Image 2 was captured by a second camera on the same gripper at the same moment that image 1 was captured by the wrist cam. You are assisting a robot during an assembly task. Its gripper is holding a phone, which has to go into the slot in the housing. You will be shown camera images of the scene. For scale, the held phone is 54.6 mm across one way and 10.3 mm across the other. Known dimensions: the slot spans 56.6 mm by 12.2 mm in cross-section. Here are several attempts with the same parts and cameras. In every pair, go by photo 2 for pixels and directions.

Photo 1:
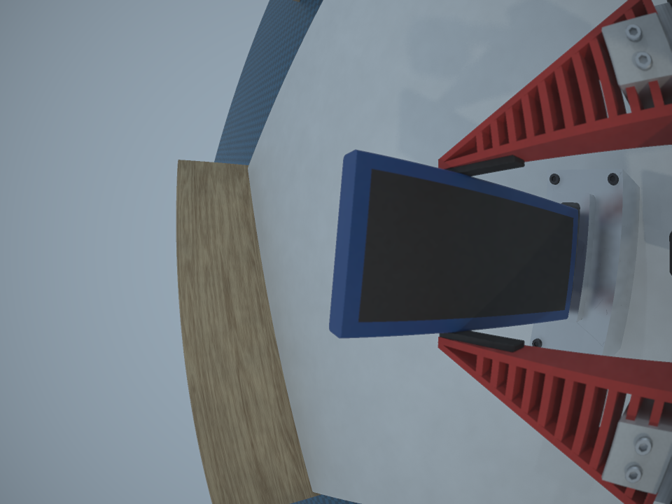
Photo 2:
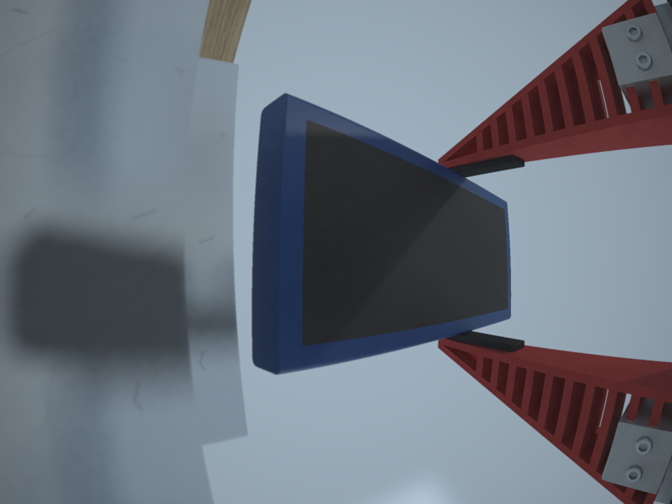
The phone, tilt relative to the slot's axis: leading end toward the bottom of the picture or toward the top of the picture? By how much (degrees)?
4 degrees up
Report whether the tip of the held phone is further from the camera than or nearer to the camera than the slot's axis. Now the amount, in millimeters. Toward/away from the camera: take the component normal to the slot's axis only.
3.4 mm nearer
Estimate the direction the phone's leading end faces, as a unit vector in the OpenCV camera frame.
[-0.74, -0.07, -0.67]

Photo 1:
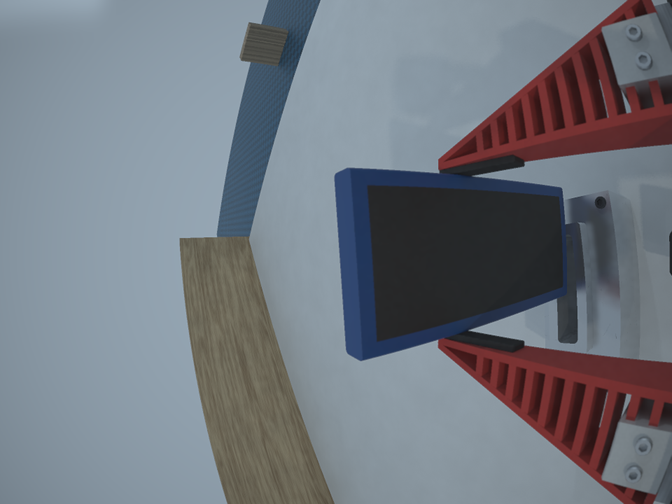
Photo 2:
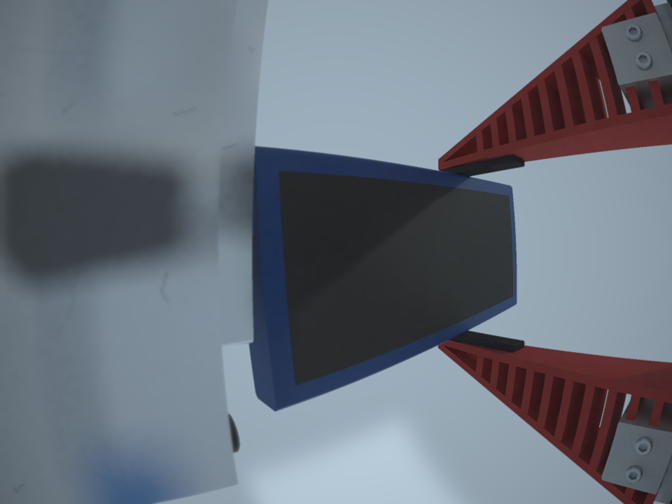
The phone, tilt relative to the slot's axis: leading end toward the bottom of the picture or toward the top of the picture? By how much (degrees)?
2 degrees down
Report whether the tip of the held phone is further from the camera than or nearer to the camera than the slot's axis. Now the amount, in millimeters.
1.0 mm further
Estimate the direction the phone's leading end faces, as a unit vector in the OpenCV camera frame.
[-0.78, 0.08, -0.62]

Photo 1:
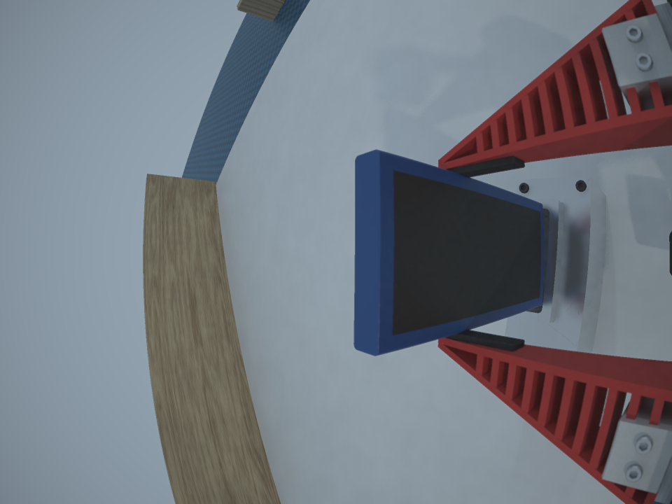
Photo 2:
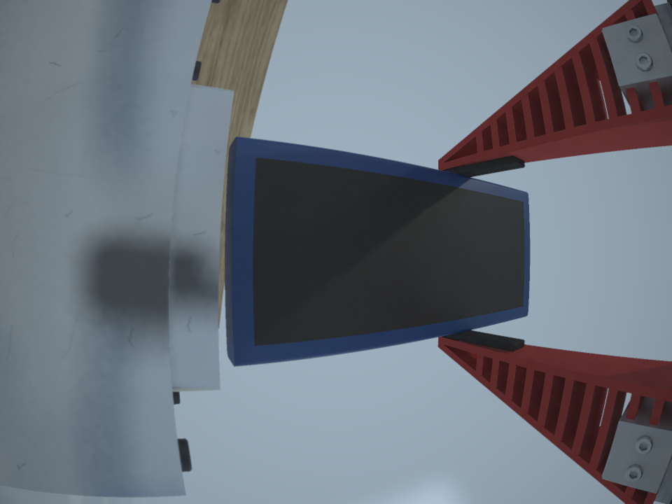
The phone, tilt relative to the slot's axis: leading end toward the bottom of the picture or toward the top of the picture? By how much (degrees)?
2 degrees down
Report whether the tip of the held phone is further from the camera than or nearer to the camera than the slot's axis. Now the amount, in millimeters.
0.4 mm nearer
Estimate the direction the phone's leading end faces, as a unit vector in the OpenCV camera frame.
[-0.88, -0.01, -0.47]

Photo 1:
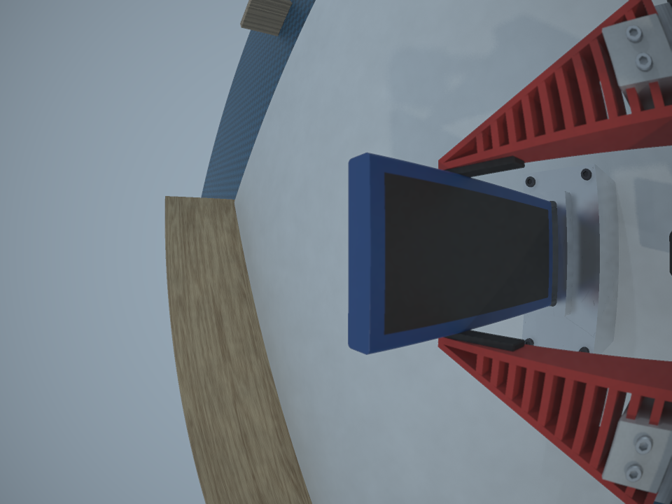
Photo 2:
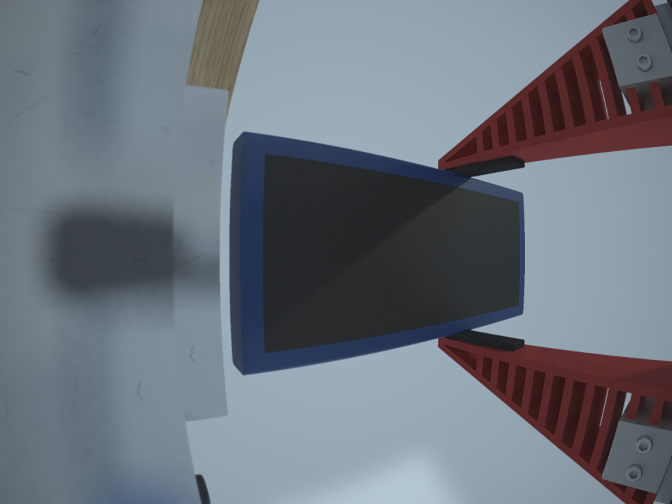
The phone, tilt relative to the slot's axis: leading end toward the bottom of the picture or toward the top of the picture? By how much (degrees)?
0 degrees
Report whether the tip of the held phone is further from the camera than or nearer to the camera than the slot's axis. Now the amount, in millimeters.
0.0 mm
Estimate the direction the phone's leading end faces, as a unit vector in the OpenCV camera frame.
[-0.85, 0.00, -0.53]

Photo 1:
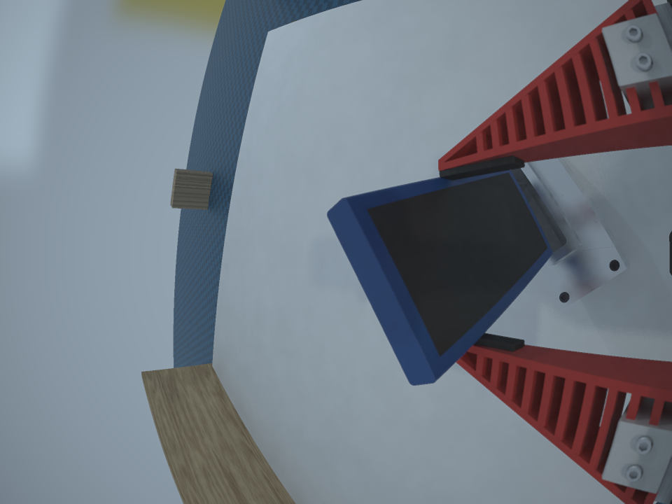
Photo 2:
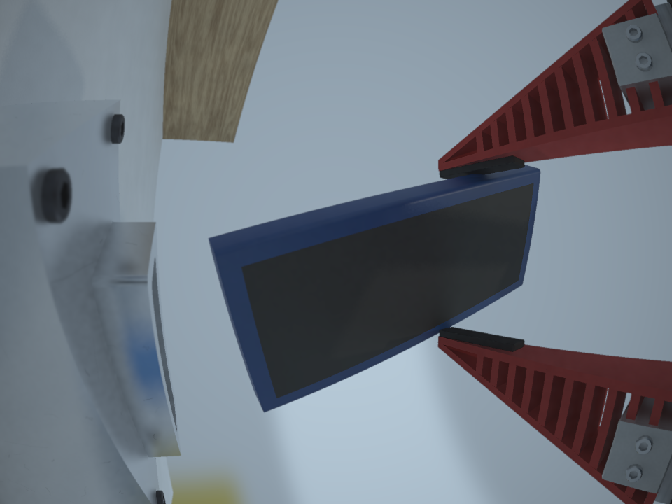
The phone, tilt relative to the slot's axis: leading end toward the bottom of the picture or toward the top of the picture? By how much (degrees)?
15 degrees down
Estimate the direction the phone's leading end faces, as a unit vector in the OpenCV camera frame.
[-0.88, 0.27, -0.39]

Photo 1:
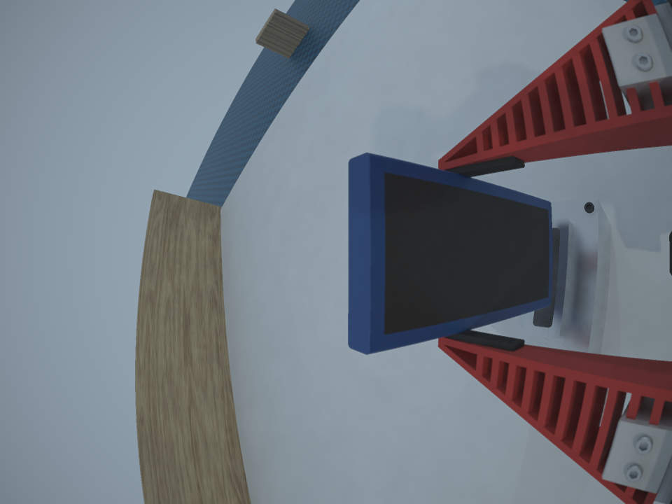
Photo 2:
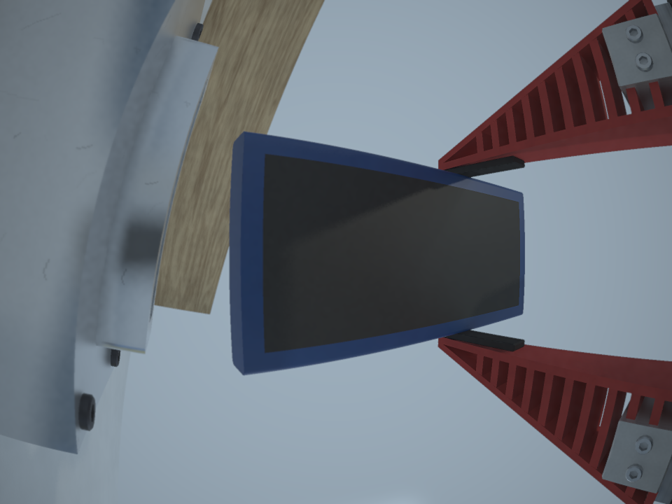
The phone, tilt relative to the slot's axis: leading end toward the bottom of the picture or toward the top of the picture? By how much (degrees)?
10 degrees down
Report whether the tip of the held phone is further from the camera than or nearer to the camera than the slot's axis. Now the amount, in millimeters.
3.3 mm nearer
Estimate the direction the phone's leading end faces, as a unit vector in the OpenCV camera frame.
[-0.85, 0.00, -0.53]
